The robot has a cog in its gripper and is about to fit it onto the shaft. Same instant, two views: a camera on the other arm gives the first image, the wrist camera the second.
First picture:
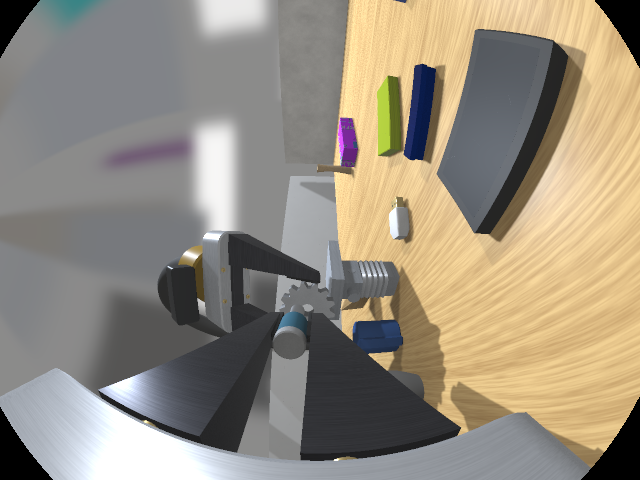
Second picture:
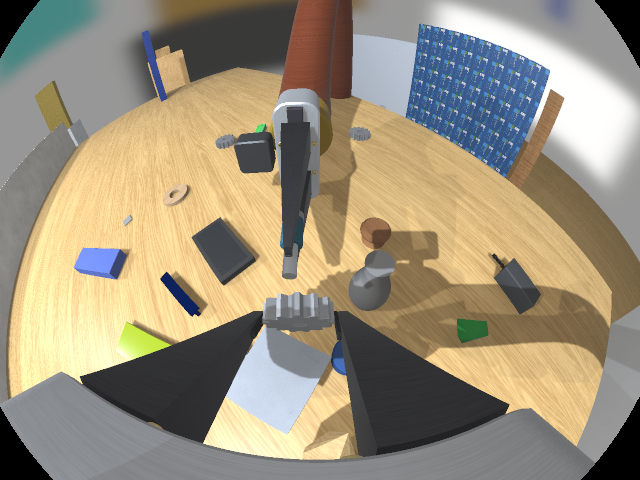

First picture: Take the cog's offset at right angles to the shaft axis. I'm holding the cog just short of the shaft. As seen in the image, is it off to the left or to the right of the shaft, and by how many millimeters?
To the right, 6.4 mm

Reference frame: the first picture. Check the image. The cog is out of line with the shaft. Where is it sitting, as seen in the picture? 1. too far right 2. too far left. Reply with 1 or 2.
1

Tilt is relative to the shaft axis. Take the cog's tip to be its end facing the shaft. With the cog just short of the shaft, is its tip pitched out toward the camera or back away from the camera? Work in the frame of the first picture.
Out toward the camera

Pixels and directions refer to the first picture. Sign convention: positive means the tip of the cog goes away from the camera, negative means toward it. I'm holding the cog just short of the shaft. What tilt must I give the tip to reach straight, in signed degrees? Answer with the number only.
2

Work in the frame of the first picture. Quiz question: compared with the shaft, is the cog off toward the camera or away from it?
Away from it

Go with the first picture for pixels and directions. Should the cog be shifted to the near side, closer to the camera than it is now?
Yes

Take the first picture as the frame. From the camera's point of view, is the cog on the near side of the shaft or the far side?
The far side.
